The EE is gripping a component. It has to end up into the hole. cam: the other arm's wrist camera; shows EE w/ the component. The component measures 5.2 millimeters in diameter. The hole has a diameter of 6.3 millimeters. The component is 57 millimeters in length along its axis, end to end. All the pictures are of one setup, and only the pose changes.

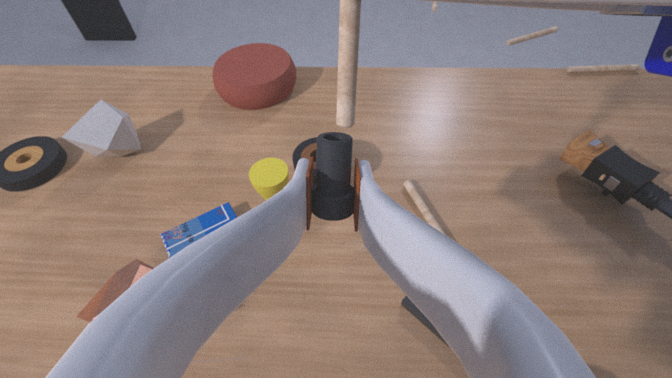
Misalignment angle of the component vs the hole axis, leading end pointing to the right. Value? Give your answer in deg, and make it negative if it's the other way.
0

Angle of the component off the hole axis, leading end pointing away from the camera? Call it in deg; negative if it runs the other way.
0

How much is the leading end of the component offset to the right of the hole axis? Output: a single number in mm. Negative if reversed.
2.9

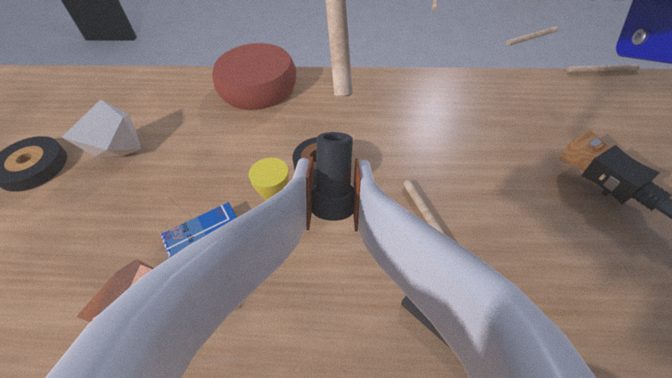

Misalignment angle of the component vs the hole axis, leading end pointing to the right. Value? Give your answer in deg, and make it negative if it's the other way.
7

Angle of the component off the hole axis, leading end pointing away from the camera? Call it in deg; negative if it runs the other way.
-5

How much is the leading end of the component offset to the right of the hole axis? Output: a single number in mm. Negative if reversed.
2.1

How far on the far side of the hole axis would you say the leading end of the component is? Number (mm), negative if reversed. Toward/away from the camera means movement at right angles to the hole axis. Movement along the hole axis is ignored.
3.8

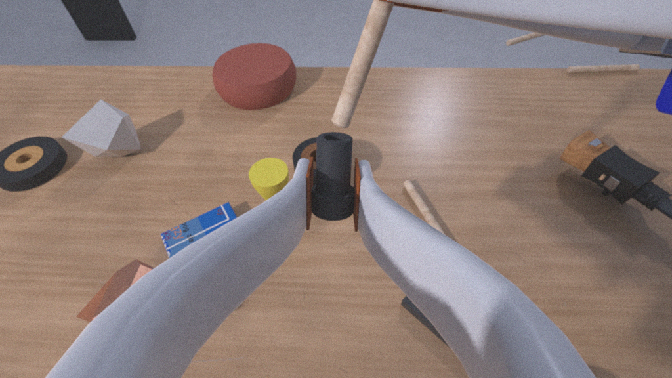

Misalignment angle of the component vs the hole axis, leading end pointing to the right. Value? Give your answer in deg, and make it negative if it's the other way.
-18

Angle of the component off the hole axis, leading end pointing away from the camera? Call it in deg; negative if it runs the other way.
-4

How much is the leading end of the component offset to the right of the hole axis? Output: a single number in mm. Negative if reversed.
1.3

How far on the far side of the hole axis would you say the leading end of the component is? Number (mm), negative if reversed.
-0.4

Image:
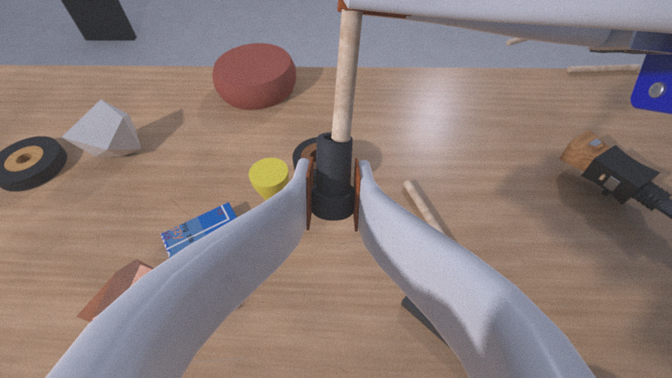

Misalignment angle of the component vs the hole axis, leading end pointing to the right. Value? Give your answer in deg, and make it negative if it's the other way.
-3

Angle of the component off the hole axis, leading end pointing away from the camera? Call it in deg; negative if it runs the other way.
-6

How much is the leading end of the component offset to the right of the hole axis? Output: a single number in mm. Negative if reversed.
1.7

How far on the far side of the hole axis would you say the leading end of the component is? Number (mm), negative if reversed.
-4.1

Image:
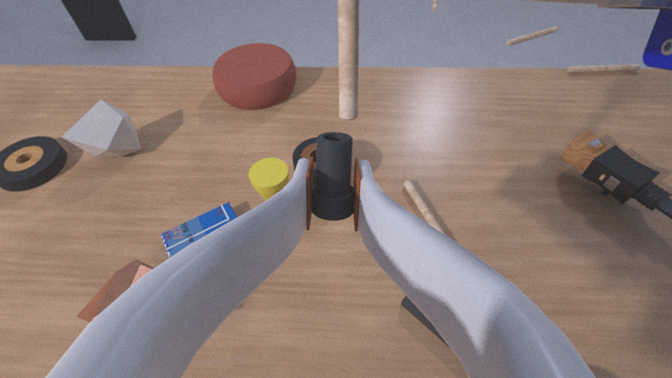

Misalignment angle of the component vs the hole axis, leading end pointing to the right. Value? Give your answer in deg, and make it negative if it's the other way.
3

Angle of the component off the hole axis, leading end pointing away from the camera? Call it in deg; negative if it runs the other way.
0

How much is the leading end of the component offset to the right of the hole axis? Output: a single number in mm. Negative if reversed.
3.7

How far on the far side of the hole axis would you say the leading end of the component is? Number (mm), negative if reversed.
0.3

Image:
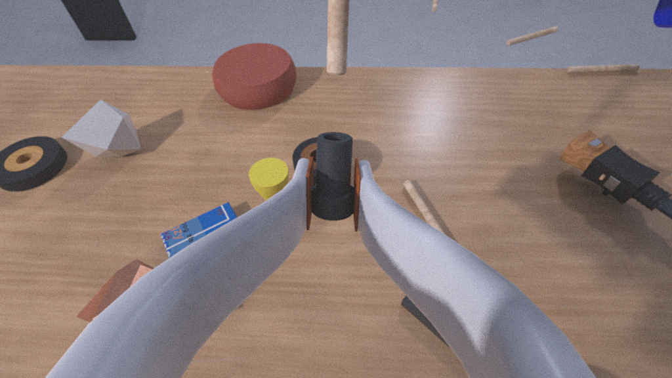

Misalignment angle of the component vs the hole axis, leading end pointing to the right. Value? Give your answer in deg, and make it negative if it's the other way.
0

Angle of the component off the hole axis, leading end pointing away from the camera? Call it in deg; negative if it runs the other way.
0

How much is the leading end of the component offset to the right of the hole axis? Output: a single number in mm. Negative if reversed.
0.0

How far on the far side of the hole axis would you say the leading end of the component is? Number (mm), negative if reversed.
0.0

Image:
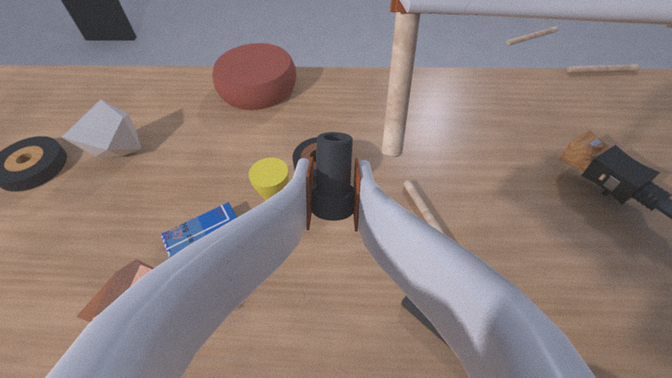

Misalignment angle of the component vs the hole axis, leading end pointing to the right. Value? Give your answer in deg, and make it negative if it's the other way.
-1

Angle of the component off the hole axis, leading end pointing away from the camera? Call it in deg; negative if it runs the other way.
-2

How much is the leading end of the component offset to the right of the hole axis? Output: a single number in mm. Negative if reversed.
15.5

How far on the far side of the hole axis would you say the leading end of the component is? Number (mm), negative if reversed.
-12.5

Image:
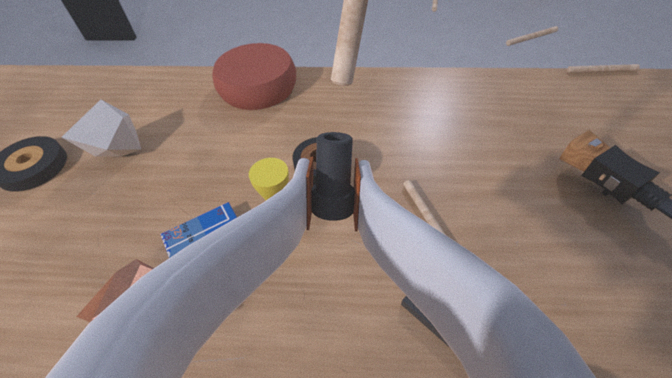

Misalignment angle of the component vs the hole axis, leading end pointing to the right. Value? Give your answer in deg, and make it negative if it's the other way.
-8

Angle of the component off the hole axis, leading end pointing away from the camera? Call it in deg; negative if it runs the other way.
0

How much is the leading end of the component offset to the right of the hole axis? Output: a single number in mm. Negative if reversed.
1.2

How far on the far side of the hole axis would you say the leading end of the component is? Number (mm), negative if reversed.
-12.0
